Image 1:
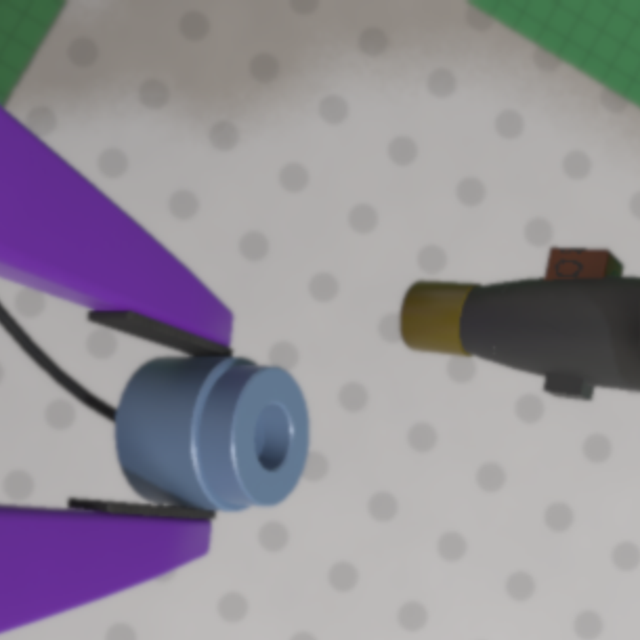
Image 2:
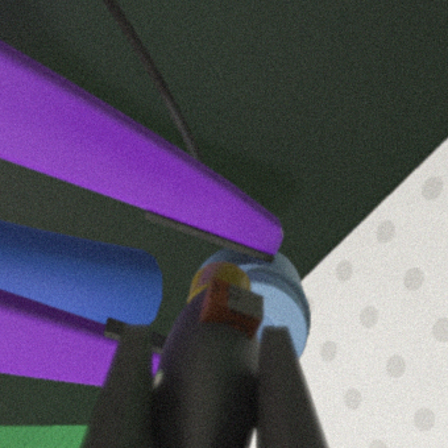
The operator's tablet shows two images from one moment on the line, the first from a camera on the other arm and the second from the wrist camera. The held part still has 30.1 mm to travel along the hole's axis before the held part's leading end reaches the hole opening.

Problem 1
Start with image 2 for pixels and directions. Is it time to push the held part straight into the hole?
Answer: No. Tilt the held part's rear end 4.5° right and 4.5° closer to the camera, pivoting on its leading end. Shift the held part 4.5 mm right and 21.1 mm farther from the camera. Then push it straight in.
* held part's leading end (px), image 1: (415, 315)
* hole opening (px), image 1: (274, 437)
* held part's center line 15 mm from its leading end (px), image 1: (519, 324)
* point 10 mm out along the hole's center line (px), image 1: (326, 440)
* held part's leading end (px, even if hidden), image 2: (221, 289)
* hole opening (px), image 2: (251, 336)
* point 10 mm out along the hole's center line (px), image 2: (253, 355)
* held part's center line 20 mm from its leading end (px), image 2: (213, 347)
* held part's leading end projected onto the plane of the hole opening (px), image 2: (219, 239)
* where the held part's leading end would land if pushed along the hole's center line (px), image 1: (237, 319)
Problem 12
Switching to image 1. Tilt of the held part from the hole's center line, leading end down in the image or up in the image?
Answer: up
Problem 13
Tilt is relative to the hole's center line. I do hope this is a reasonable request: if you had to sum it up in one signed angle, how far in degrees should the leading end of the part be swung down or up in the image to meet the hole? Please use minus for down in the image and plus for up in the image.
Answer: -5.7°
